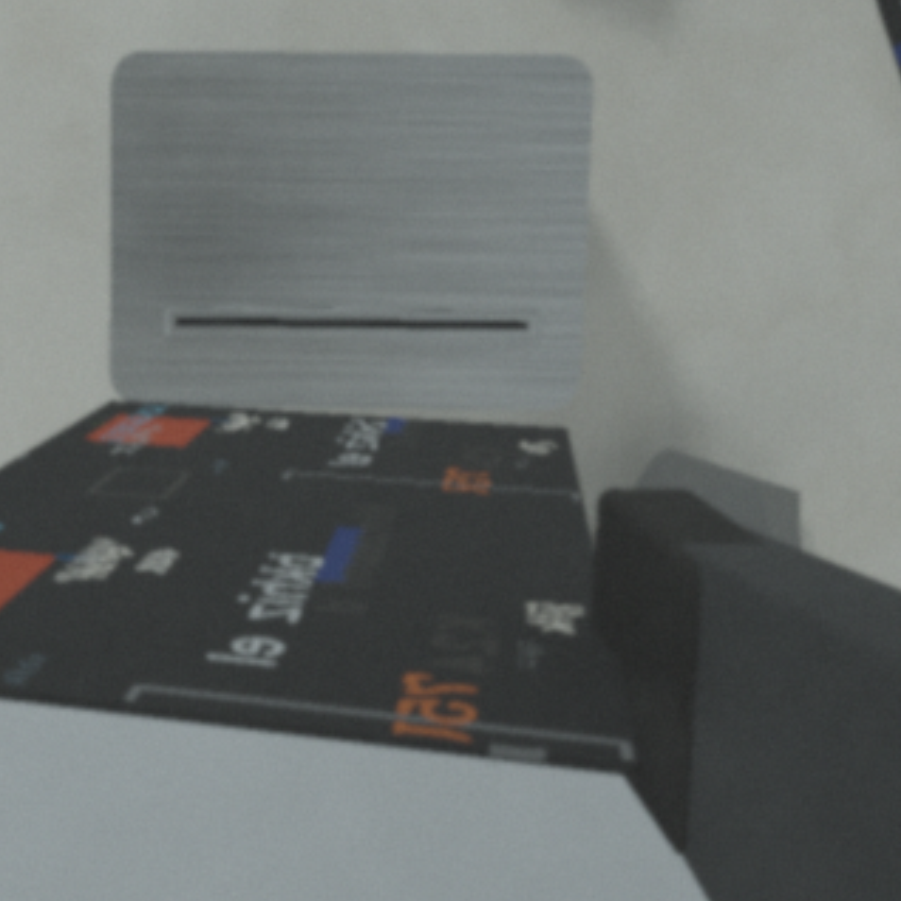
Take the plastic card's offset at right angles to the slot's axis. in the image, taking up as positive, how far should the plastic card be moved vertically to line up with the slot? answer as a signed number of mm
+4.3 mm
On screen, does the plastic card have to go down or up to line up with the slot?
Up
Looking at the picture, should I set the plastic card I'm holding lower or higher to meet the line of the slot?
higher
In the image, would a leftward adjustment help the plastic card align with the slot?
No
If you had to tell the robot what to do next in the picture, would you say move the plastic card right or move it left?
I'd say move it right.
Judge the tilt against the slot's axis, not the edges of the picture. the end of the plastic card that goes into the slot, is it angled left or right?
right
